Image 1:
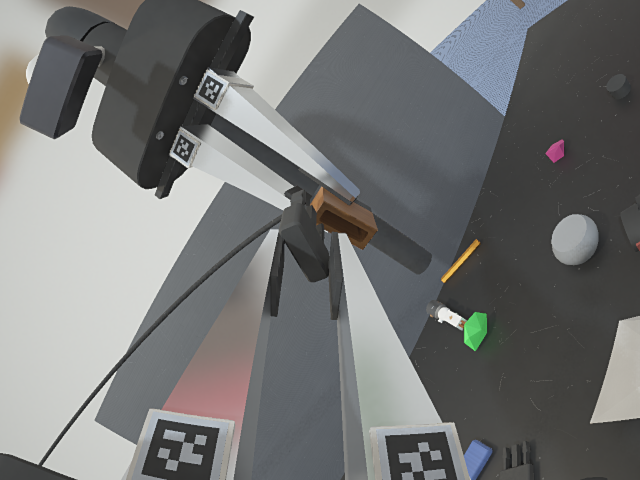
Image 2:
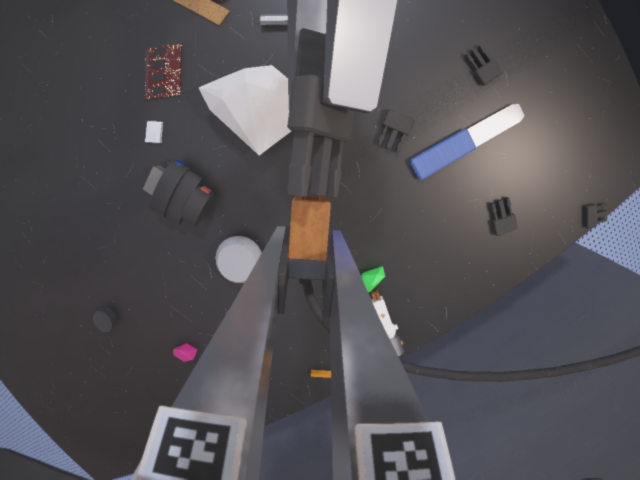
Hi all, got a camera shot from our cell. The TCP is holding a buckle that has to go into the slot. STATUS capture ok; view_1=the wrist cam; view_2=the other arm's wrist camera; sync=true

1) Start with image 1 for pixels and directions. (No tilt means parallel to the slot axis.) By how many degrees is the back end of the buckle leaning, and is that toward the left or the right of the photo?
1.6°, toward the left.
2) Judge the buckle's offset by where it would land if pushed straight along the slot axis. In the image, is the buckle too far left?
Yes
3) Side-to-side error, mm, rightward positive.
-16.1 mm
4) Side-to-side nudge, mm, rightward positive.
16.1 mm
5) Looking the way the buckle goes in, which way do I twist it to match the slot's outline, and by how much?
Counterclockwise, 34.1°
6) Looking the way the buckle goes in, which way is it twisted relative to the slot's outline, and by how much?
Clockwise, 34.1°
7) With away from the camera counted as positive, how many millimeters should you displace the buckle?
10.3 mm
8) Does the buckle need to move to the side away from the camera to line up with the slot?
Yes
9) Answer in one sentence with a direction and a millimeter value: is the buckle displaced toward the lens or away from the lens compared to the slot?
It is displaced 10.3 mm toward the lens.
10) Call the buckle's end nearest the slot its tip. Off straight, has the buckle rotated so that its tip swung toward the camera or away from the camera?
Toward the camera
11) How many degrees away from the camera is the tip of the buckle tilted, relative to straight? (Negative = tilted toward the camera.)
-1.6°
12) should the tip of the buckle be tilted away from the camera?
yes
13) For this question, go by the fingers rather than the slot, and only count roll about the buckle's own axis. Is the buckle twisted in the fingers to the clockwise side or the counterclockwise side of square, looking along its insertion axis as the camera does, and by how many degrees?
the counterclockwise side, 29.4 degrees
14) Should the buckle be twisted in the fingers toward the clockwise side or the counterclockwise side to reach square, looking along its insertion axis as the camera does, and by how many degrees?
the clockwise side, 29.4 degrees
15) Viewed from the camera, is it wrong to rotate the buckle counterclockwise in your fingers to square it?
Yes
